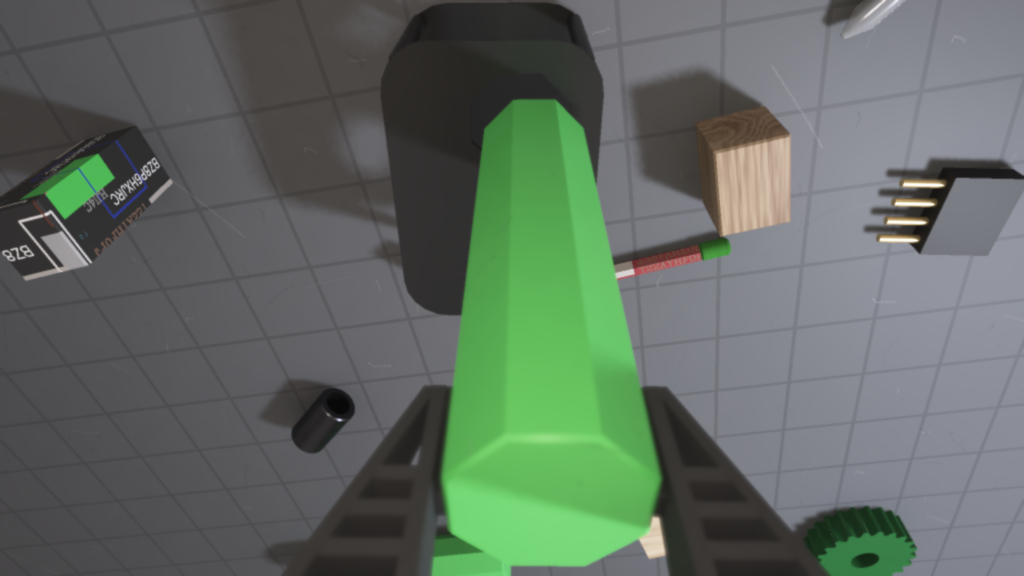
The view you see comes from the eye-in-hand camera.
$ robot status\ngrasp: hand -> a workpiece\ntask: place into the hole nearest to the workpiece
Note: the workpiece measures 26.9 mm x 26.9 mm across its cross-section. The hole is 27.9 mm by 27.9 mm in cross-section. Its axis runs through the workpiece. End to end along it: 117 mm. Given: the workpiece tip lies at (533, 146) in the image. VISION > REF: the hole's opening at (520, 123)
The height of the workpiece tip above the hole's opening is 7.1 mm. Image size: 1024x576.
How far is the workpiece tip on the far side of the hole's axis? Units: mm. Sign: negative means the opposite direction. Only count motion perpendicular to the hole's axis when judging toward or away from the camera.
4.2
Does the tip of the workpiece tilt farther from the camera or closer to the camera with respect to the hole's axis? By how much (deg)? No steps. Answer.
0°
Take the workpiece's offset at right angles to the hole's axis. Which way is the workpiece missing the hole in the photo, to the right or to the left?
It's missing it to the right.
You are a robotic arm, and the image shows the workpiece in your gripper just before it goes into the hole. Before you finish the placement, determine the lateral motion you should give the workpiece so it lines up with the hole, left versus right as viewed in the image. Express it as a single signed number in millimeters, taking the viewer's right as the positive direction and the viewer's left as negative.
-3.5 mm
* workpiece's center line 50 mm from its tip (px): (537, 239)
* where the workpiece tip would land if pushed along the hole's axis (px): (533, 136)
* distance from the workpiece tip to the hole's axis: 5.5 mm
